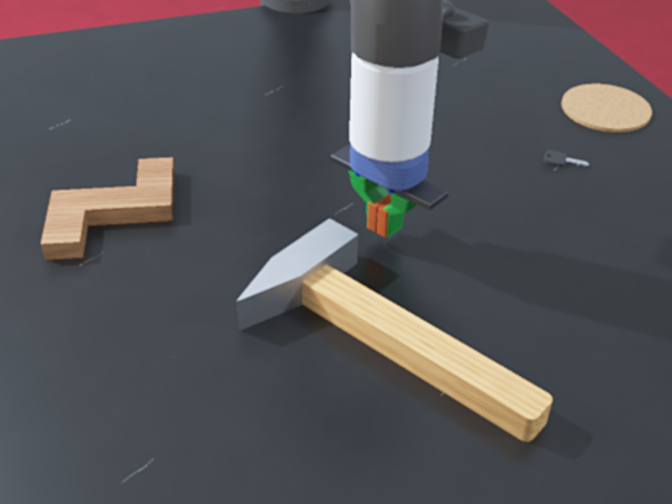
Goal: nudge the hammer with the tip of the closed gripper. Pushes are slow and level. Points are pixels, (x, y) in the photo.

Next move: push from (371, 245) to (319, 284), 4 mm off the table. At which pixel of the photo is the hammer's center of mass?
(314, 276)

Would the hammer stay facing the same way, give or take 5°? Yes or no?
Yes
